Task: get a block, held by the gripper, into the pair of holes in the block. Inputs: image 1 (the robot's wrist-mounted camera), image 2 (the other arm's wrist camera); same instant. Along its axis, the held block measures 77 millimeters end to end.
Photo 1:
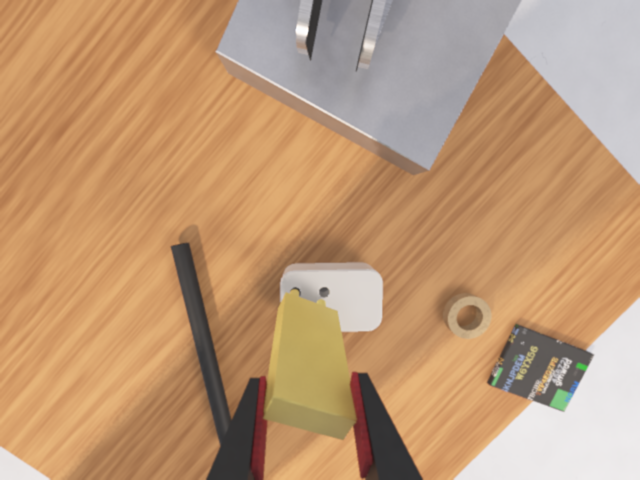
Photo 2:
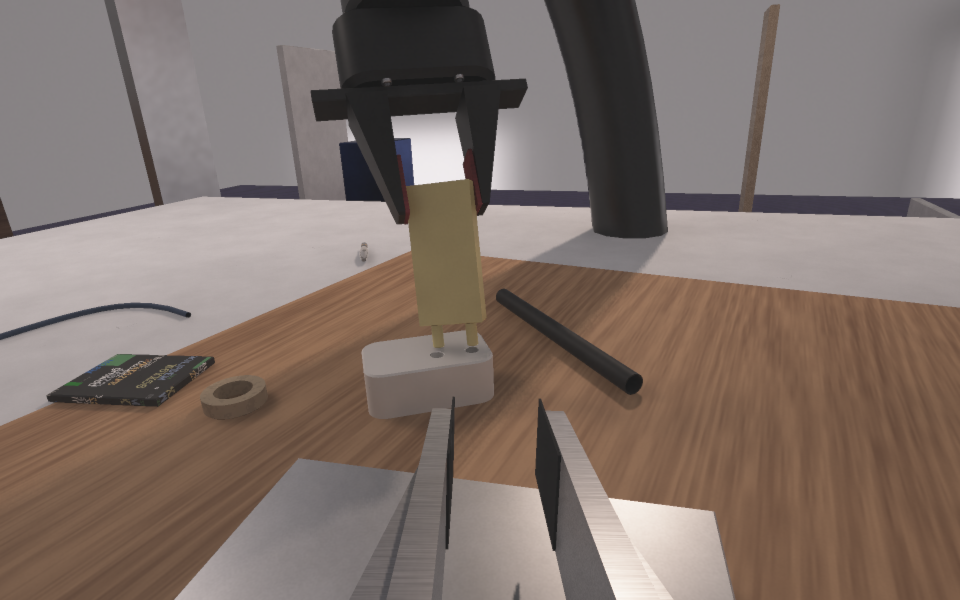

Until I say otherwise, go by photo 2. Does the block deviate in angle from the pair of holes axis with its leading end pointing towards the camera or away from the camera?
towards

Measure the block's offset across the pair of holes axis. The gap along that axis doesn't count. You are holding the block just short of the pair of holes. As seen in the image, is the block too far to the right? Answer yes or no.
Yes

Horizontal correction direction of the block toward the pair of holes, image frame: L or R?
L

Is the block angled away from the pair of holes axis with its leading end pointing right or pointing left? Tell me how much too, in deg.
2 deg right

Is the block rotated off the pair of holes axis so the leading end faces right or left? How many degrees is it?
2 deg right

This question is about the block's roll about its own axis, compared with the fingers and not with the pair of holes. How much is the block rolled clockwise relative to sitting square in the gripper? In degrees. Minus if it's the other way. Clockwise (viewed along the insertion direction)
24

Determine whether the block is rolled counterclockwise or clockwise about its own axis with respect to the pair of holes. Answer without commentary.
clockwise

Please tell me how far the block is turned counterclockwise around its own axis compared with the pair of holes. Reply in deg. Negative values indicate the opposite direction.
-24

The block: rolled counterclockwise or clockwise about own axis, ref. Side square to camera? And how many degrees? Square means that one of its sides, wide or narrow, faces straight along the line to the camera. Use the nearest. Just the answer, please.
14 deg clockwise

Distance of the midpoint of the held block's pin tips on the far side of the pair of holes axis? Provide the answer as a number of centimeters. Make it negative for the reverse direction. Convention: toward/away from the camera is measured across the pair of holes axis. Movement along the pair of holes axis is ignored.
0.28

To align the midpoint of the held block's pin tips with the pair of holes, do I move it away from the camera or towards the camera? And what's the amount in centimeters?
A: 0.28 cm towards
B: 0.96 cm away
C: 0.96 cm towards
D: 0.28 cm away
A
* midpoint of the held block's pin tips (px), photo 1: (307, 297)
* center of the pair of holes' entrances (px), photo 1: (309, 292)
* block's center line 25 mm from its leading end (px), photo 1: (308, 324)
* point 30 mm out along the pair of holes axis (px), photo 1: (310, 310)
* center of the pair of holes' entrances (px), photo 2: (454, 352)
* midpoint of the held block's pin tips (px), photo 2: (455, 346)
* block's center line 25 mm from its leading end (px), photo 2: (450, 294)
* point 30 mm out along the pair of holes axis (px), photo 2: (451, 292)
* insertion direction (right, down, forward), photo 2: [0.04, 0.94, 0.35]
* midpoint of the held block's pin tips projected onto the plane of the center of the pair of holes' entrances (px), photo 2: (456, 349)
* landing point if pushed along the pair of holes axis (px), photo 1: (307, 296)
